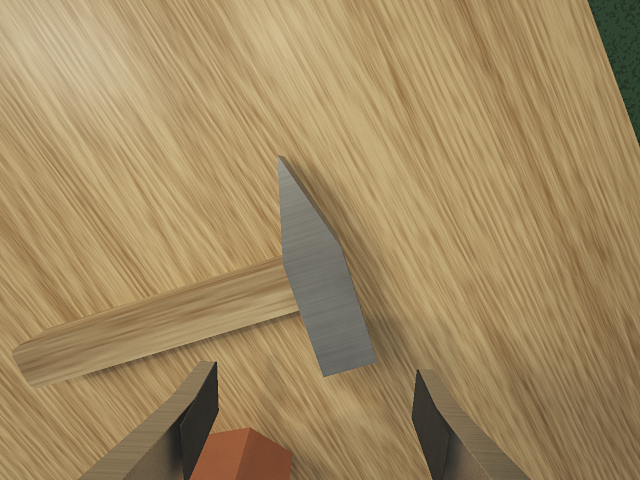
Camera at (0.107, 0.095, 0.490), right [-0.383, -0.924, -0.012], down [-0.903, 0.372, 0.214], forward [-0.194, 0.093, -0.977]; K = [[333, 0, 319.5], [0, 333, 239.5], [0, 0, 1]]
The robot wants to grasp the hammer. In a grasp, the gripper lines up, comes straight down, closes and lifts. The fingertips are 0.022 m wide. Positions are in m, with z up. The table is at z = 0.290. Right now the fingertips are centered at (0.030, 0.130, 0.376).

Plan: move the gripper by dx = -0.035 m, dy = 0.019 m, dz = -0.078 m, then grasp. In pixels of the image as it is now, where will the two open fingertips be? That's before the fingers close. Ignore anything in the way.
(253, 362) and (371, 367)

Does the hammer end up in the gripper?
No.
